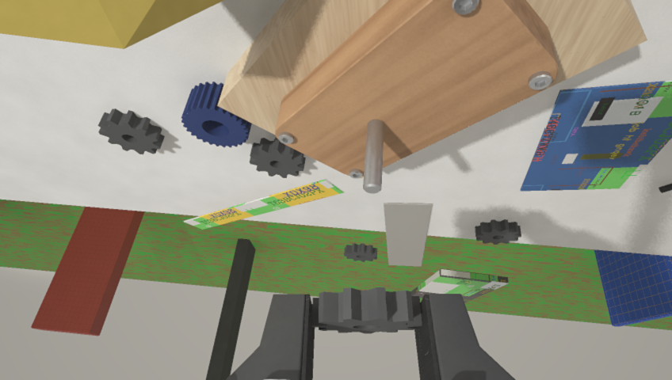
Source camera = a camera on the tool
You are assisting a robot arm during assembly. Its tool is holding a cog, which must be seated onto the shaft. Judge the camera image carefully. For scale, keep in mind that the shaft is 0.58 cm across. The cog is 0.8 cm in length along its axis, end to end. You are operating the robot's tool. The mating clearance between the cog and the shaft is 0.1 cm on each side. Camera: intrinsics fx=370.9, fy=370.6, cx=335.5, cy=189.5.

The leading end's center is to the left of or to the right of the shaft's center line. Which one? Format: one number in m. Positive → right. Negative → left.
-0.0001
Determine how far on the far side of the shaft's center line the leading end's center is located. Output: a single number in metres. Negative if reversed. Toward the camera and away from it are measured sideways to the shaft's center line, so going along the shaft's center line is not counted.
0.0079
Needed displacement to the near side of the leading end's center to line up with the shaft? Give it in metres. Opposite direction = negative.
0.0079
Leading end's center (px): [365, 299]
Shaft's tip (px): [372, 190]
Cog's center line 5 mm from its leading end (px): [366, 317]
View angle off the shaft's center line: 62.2°
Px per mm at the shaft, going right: 3.2
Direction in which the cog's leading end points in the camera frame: [0.00, -0.89, 0.46]
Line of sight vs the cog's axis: 78.9°
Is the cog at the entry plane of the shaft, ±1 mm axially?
No
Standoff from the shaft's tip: 0.0318 m
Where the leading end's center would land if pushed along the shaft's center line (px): [371, 201]
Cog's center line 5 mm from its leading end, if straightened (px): [364, 317]
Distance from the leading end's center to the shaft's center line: 0.0079 m
